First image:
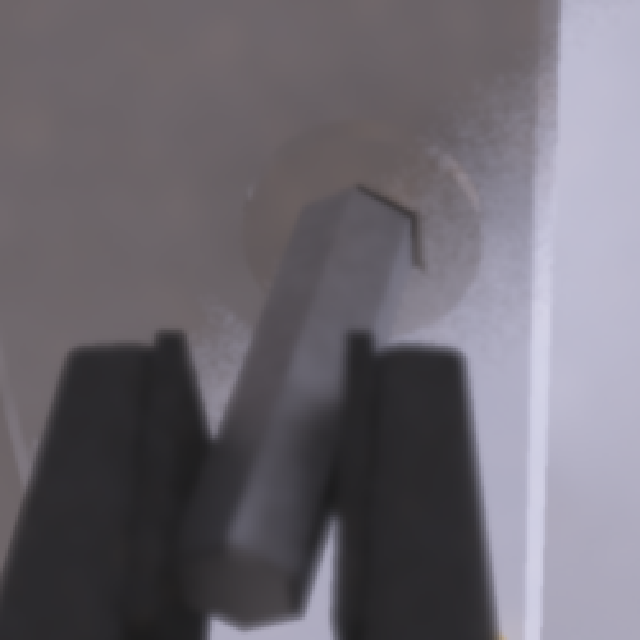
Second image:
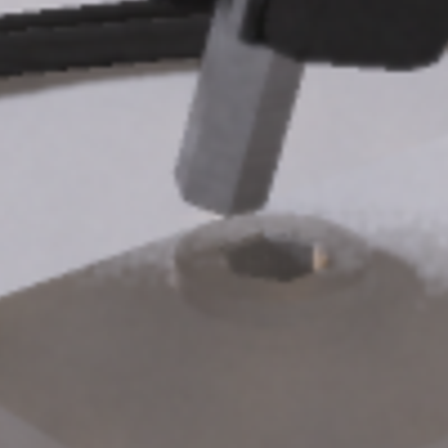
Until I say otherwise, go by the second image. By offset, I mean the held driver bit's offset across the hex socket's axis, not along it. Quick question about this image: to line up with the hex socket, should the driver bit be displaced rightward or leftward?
It should be displaced rightward.

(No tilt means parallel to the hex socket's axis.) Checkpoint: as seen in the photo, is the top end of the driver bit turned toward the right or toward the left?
right

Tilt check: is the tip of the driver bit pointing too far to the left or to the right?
left

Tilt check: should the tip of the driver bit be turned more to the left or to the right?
right

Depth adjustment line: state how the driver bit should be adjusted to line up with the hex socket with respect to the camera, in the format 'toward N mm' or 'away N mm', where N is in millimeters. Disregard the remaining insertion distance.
away 3.6 mm

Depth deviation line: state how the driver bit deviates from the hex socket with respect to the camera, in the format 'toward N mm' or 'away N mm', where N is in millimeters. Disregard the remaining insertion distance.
toward 3.6 mm

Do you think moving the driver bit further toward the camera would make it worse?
Yes
